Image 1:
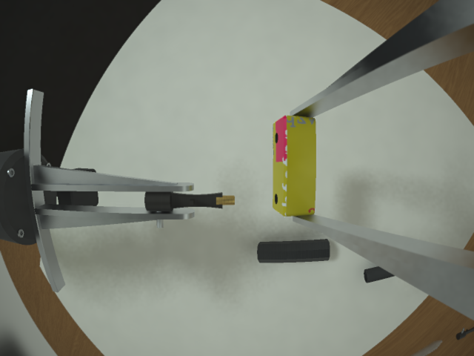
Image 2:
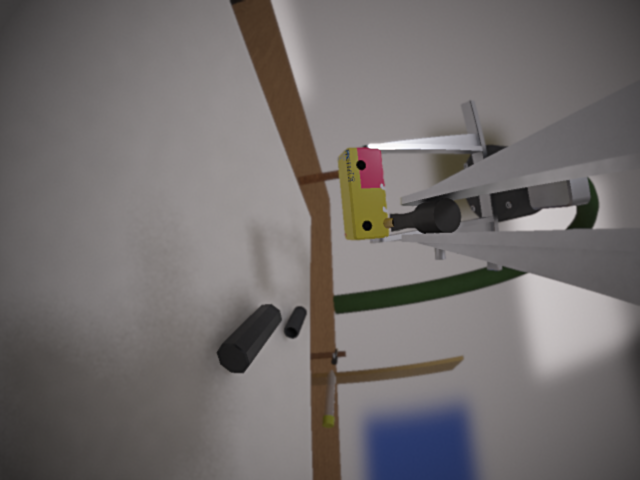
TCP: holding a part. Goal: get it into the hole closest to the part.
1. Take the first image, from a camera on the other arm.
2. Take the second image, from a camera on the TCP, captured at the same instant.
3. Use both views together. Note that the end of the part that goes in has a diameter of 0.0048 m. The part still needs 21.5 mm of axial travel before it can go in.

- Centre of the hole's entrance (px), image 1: (276, 198)
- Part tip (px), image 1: (234, 200)
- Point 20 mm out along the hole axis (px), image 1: (237, 200)
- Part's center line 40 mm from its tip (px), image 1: (153, 200)
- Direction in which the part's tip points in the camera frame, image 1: [0.99, 0.00, 0.16]
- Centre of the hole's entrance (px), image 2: (367, 225)
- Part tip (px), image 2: (388, 223)
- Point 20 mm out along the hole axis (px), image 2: (383, 224)
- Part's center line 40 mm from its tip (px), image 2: (442, 216)
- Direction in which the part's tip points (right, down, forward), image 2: [-0.25, -0.02, 0.97]
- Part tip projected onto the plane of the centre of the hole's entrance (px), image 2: (369, 225)
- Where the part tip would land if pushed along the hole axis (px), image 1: (276, 199)
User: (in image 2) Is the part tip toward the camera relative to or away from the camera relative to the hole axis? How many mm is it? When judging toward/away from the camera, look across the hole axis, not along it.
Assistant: Away, 1 mm
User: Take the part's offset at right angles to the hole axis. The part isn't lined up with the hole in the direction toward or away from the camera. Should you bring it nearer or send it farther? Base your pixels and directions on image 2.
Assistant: Nearer
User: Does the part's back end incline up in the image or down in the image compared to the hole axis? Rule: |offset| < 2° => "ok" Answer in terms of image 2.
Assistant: ok
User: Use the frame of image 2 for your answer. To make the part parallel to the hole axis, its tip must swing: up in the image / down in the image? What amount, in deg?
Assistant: Up, 1°
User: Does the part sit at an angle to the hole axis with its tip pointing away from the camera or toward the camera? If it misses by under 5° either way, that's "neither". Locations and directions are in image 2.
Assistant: neither
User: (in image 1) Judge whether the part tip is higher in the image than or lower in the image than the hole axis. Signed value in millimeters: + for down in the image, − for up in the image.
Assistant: 0
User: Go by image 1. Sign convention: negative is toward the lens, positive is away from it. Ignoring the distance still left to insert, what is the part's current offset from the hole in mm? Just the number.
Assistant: -1
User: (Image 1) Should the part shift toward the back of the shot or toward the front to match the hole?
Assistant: Toward the back
